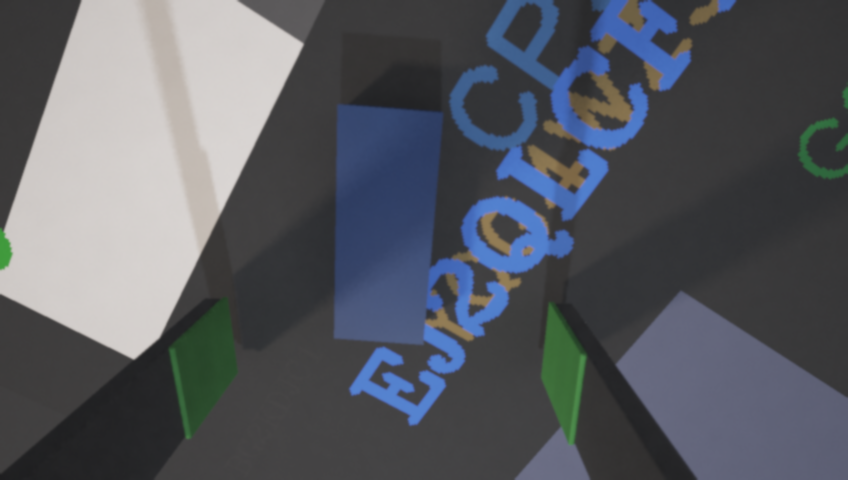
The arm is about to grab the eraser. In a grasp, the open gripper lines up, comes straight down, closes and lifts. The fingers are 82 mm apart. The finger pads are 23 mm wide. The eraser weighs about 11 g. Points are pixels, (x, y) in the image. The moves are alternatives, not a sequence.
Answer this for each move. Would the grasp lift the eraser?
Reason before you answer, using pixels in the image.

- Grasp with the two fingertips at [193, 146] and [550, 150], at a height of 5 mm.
Way in: clear.
The fingers overlap it by 7 mm from their tips.
Width at the pads: 22 mm
Once gripped, the pads press on it head-on.
Weight: about 11 g
Center of mass: [386, 227], 19 mm horizontally from the middle of where it's gripped
The pads can hold that.
Answer: Yes.

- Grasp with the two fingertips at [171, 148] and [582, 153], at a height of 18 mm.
Way in: clear.
Between the pads: nothing. They close 6 mm short of it.
Answer: No.

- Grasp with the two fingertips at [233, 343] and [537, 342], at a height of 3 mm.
Way in: clear.
The fingers overlap it by 9 mm from their tips.
Width at the pads: 21 mm
Once gripped, the pads press on it head-on.
Weight: about 11 g
Center of mass: [386, 227], 26 mm horizontally from the middle of where it's gripped
The pads can hold that.
Answer: Yes.

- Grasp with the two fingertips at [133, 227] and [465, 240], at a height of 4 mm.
Way in: clear.
The fingers overlap it by 8 mm from their tips.
Width at the pads: 21 mm
Once gripped, the pads press on it head-on.
Weight: about 11 g
Center of mass: [386, 227], 3 mm horizontally from the middle of where it's gripped
The pads can hold that.
Answer: Yes.

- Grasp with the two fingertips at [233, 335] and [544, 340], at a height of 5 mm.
Way in: clear.
The fingers overlap it by 7 mm from their tips.
Width at the pads: 21 mm
Once gripped, the pads press on it head-on.
Weight: about 11 g
Center of mass: [386, 227], 25 mm horizontally from the middle of where it's gripped
The pads can hold that.
Answer: Yes.

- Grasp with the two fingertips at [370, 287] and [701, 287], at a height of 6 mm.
Way in: a finger hits the eraser at [365, 337].
Answer: No.

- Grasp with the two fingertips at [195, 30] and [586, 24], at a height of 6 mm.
Way in: clear.
Between the pads: nothing. They close 4 mm to the side of it.
Answer: No.
